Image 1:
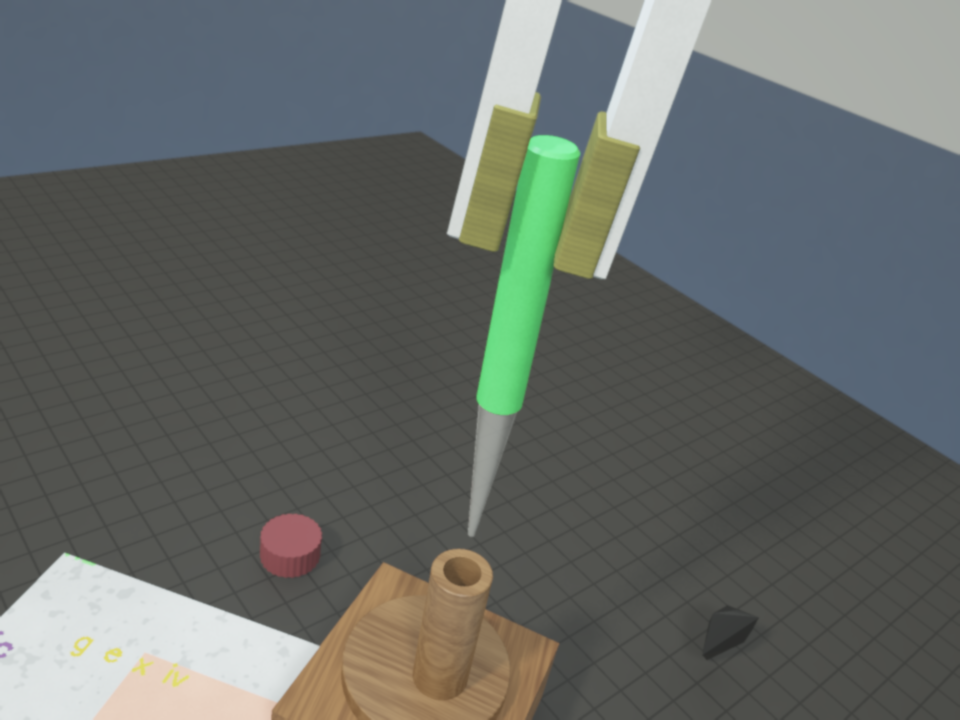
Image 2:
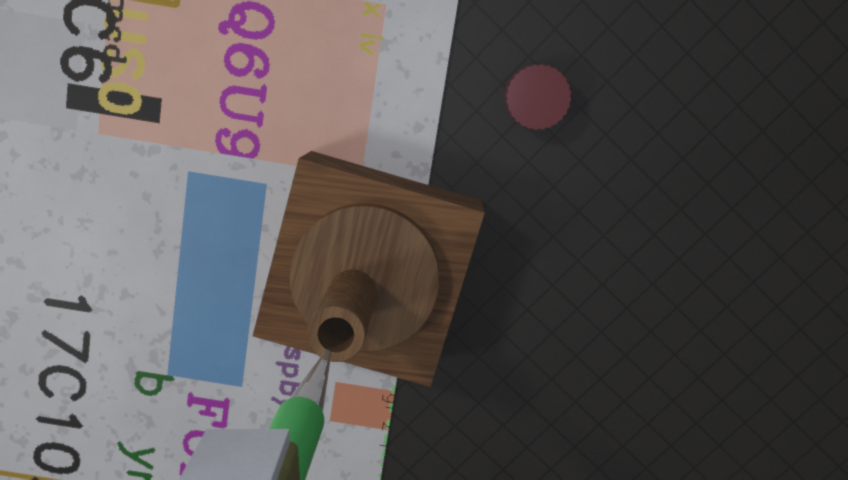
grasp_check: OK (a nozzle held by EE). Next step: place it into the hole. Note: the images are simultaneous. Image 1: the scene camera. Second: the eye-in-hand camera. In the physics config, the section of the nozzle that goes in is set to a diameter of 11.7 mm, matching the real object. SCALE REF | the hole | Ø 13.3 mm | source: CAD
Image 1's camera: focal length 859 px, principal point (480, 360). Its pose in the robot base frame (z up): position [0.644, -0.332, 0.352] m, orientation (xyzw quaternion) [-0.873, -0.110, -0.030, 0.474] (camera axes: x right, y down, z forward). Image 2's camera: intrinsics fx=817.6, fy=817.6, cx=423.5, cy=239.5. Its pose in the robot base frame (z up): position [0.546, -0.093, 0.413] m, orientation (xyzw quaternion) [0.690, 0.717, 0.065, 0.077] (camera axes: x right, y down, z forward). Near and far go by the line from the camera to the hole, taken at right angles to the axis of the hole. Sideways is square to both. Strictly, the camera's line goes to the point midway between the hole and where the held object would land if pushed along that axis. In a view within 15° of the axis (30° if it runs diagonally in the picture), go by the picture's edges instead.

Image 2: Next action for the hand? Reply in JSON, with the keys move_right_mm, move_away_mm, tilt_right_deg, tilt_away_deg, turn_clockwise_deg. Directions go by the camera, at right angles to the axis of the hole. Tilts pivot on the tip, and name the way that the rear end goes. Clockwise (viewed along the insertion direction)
{"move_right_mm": 0.2, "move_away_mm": -0.4, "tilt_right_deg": 0, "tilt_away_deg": 0, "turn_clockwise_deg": 0}
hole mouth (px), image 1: (462, 571)
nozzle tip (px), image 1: (471, 533)
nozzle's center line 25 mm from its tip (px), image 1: (483, 476)
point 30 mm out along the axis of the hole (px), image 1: (476, 507)
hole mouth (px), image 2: (335, 334)
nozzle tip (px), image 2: (328, 352)
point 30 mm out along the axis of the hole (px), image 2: (324, 363)
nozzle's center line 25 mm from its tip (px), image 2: (316, 379)
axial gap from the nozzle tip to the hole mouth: 18.3 mm
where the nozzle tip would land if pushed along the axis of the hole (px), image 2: (335, 335)
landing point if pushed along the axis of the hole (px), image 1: (463, 572)
